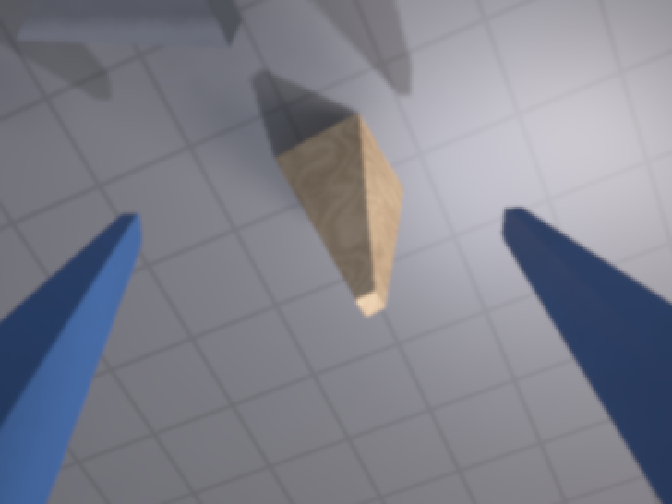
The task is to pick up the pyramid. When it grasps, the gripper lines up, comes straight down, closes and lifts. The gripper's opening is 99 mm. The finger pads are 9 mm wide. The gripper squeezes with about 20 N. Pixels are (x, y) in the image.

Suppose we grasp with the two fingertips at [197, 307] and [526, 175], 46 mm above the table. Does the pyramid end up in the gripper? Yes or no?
Yes
